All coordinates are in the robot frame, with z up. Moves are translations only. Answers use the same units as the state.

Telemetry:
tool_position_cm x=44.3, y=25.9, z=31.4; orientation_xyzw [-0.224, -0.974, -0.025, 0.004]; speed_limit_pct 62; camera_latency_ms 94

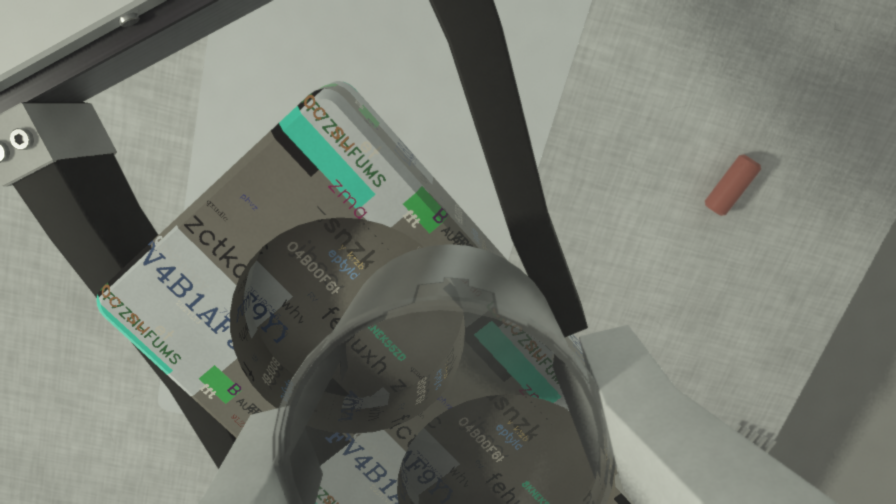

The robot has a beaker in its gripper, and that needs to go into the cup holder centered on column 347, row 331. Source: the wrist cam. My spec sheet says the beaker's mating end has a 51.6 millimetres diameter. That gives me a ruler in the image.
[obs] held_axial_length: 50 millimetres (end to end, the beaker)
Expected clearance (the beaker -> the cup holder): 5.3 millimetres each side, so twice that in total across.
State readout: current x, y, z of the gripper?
x=44.3, y=25.9, z=31.4
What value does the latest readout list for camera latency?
94 ms
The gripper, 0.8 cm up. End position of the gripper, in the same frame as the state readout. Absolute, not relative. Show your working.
Now at x=44.3, y=25.9, z=31.4
Move by x=0.0, y=0.0, z=0.8
x: 44.3 + 0.0 = 44.3
y: 25.9 + 0.0 = 25.9
z: 31.4 + 0.8 = 32.2
So: x=44.3, y=25.9, z=32.2
